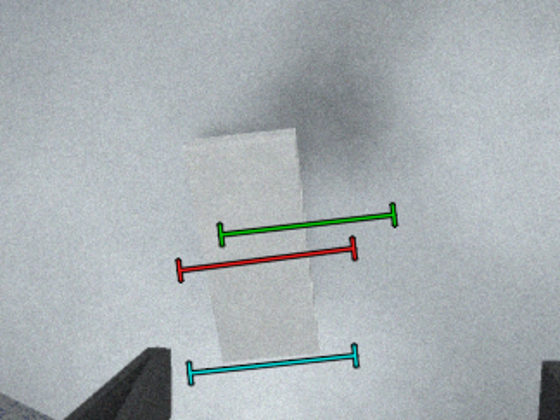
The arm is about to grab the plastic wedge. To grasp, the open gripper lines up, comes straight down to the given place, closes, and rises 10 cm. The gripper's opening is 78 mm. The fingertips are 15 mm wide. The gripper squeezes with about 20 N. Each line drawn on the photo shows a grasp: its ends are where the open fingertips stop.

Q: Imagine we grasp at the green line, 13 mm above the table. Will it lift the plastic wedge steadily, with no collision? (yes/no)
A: no
